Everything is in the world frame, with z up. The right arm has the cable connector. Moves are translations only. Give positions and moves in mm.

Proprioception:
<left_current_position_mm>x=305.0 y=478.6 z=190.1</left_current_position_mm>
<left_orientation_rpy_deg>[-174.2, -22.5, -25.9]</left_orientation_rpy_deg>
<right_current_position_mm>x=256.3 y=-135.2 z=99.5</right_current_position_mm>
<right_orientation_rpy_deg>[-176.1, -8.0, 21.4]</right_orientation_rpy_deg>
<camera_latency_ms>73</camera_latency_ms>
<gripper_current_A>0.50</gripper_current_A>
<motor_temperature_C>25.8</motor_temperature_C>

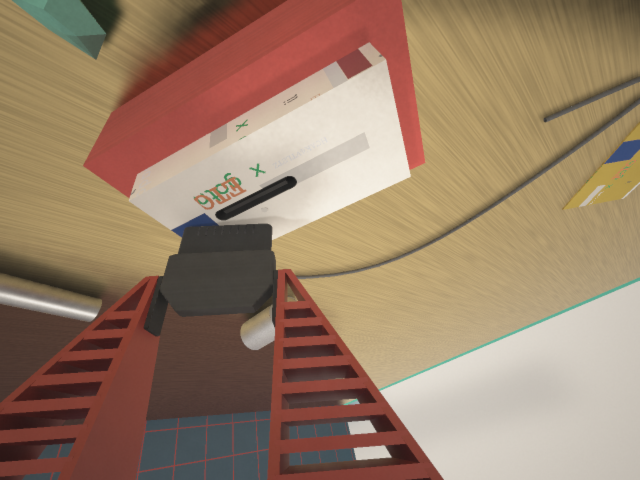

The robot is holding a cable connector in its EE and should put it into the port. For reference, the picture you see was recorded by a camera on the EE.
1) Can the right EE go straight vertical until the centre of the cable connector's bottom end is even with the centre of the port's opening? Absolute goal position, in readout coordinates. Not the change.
x=256.3 y=-135.2 z=97.3
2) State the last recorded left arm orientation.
[-174.2, -22.5, -25.9]
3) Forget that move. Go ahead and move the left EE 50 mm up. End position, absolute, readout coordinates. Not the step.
x=305.0 y=478.6 z=240.1
